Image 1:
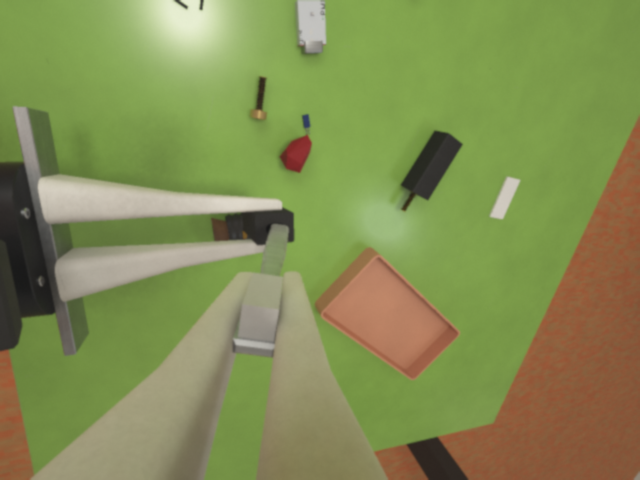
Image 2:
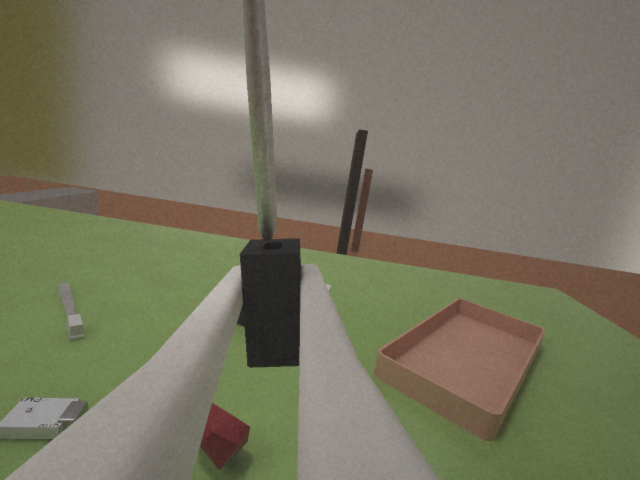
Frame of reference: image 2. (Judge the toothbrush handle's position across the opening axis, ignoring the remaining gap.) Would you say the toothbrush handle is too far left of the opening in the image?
Yes

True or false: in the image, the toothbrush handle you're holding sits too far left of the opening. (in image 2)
True

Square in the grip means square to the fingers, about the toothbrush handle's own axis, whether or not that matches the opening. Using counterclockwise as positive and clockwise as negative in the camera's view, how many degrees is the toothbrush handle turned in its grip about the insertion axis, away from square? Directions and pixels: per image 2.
-10°

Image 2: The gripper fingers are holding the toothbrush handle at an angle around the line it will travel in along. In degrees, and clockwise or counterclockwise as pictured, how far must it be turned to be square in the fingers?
10 degrees, counterclockwise

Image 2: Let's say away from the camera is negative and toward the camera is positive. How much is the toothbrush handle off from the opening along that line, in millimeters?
-2.3 mm

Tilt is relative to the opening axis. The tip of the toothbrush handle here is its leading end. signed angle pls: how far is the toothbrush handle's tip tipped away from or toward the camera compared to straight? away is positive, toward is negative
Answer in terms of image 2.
+20°

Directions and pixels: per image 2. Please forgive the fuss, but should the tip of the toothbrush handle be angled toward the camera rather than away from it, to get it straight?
Yes

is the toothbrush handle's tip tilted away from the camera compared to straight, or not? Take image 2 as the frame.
yes

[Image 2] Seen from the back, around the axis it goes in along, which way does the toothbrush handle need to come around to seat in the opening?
Counterclockwise

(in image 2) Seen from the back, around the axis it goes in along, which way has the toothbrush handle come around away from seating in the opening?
Clockwise

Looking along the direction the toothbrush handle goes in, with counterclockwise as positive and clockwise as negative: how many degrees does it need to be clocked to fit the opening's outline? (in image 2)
10°
